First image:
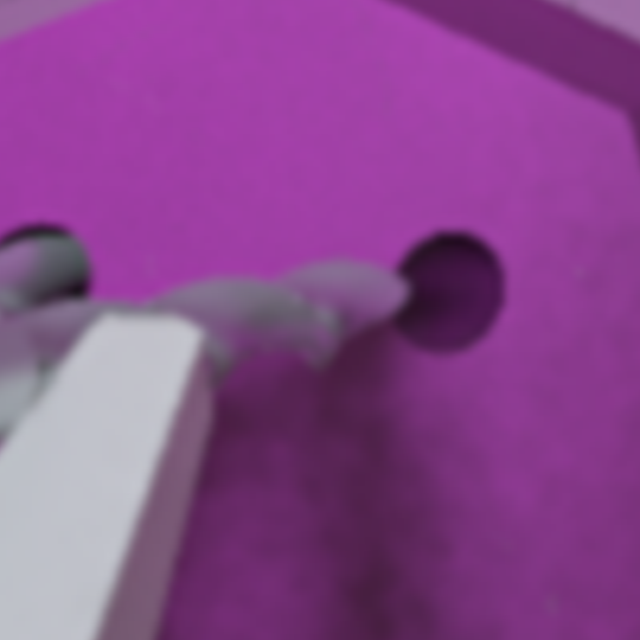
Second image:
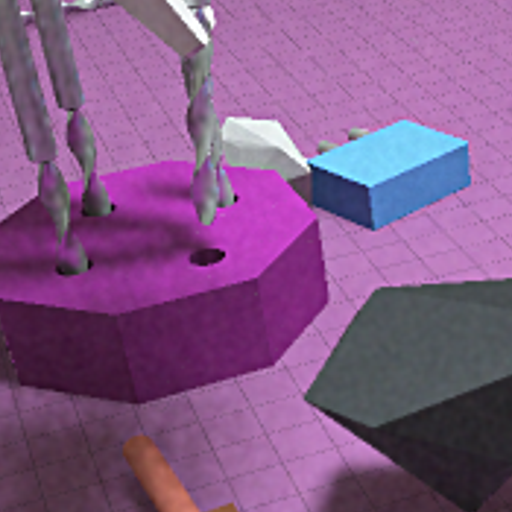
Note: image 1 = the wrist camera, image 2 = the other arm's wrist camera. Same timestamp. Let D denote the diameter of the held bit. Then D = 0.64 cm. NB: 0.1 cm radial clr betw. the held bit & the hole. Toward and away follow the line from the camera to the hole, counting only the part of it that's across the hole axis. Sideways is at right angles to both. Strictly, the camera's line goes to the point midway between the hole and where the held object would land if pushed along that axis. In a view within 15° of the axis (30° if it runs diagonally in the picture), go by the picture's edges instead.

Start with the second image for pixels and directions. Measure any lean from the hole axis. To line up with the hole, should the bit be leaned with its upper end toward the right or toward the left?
Its upper end should be leaned toward the left.
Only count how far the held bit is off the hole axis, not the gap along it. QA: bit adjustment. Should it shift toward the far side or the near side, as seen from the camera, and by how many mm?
Near side, 2.8 mm
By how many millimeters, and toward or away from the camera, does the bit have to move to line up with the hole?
2.8 mm toward the camera.
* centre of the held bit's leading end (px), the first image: x=362, y=305
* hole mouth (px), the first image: x=447, y=292
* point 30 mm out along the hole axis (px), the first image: x=254, y=409
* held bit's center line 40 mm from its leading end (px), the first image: x=55, y=370
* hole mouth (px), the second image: x=207, y=257
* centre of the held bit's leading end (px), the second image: x=205, y=219
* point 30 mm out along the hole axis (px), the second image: x=180, y=129
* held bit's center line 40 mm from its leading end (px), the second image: x=196, y=39
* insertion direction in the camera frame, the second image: [0.05, 0.80, 0.60]
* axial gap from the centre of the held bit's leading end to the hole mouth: 7.8 mm
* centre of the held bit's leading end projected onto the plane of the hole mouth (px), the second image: x=211, y=250
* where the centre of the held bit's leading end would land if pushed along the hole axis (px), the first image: x=407, y=280
